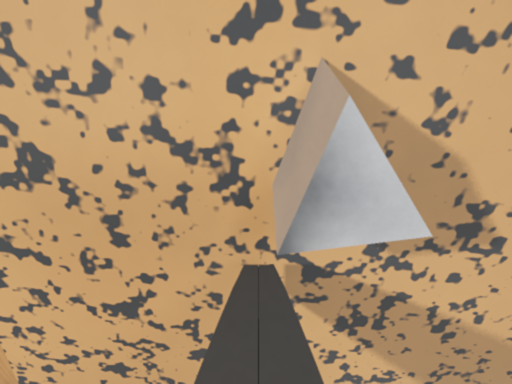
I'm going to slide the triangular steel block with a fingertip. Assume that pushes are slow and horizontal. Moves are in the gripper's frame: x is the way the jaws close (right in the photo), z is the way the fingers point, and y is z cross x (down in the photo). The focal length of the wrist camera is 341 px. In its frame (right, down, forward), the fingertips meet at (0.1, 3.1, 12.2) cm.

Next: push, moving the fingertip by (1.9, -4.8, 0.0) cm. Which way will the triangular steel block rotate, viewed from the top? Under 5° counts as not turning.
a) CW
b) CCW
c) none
a

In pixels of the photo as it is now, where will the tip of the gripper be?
(322, 156)
